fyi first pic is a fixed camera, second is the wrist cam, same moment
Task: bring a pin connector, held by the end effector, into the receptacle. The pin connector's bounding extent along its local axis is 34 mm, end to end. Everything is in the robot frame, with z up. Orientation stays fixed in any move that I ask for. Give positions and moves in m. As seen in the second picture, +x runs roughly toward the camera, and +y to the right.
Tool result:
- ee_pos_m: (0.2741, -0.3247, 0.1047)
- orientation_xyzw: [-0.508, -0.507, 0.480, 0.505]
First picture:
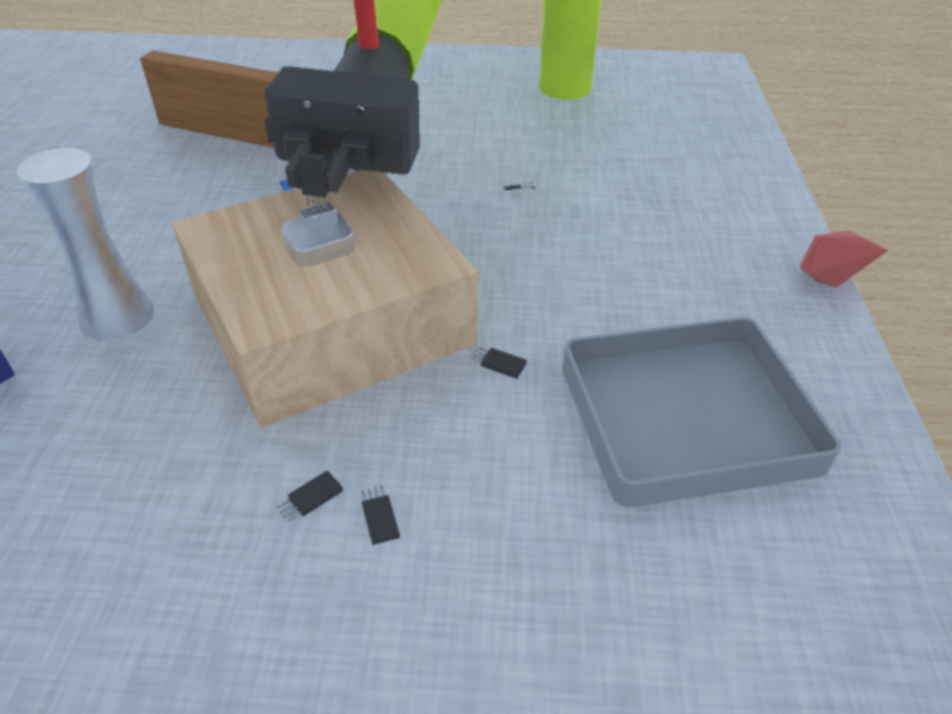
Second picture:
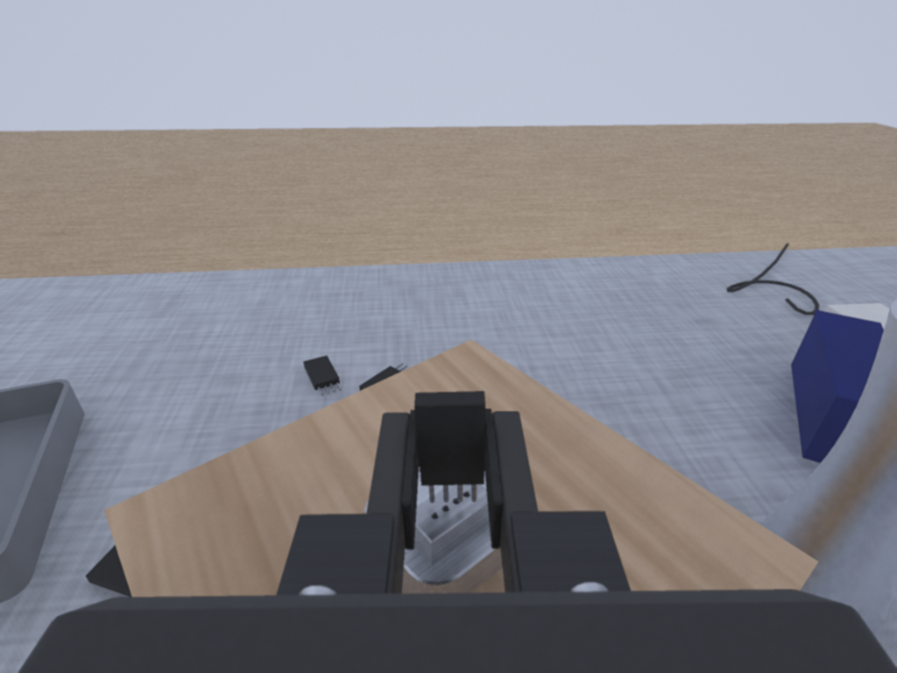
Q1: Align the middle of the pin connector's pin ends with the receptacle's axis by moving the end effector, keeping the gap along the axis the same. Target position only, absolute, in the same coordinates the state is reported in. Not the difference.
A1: (0.2736, -0.3252, 0.1047)

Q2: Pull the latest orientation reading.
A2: [-0.508, -0.507, 0.480, 0.505]
